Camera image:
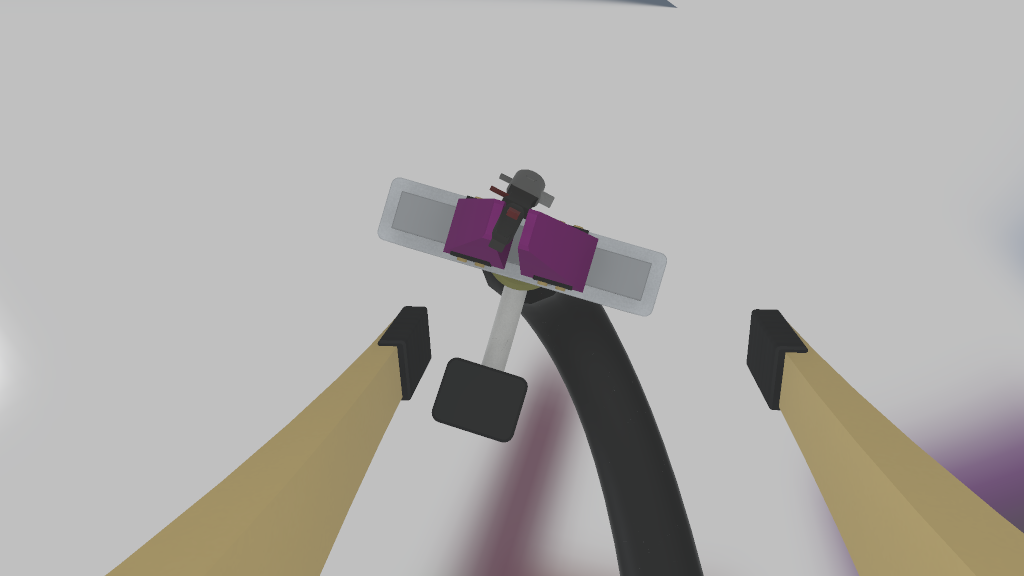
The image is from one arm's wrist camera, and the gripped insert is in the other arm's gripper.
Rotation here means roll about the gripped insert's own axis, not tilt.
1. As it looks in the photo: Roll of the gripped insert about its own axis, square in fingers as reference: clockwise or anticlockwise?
Clockwise
